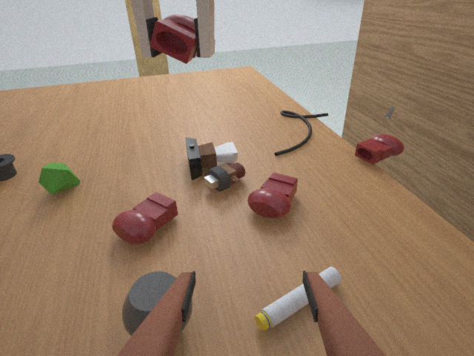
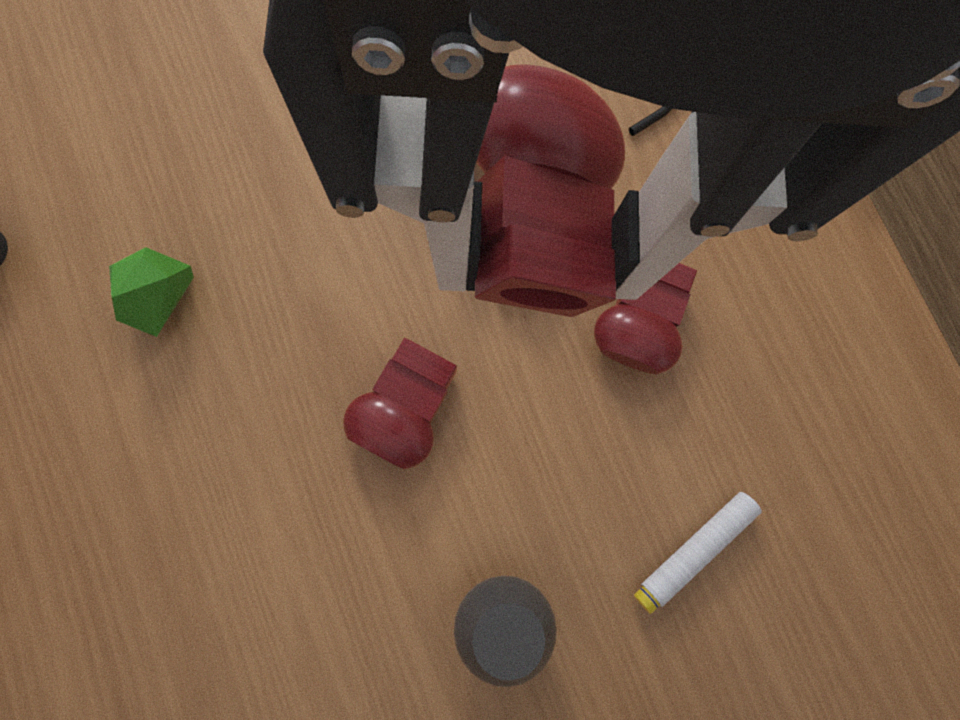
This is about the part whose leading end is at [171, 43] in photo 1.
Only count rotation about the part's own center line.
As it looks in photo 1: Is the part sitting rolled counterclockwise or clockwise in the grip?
clockwise

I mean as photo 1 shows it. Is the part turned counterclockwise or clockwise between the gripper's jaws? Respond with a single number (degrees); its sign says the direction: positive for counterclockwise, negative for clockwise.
-24

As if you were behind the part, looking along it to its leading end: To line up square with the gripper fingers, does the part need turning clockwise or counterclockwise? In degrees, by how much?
24° clockwise
